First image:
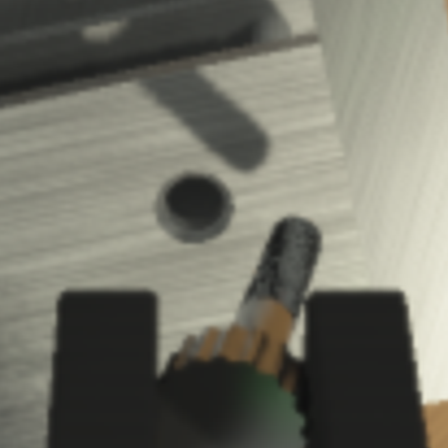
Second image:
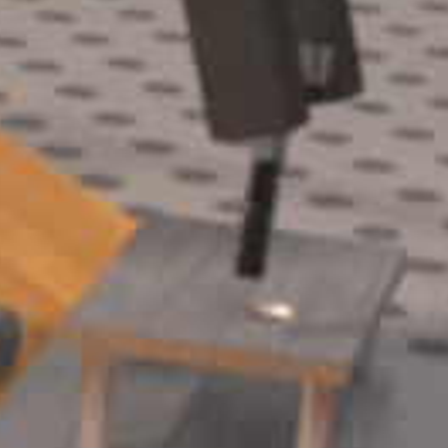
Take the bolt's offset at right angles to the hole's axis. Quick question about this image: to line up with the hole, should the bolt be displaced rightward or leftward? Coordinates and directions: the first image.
It should be displaced leftward.
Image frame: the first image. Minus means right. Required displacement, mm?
11.2 mm
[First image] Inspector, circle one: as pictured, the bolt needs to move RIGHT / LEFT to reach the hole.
Left
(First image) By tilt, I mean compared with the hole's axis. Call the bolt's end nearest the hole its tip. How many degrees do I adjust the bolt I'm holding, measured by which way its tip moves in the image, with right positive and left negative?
-13°
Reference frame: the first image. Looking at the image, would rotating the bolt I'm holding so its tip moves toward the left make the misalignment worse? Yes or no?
No
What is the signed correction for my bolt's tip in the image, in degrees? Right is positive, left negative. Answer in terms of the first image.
-13°
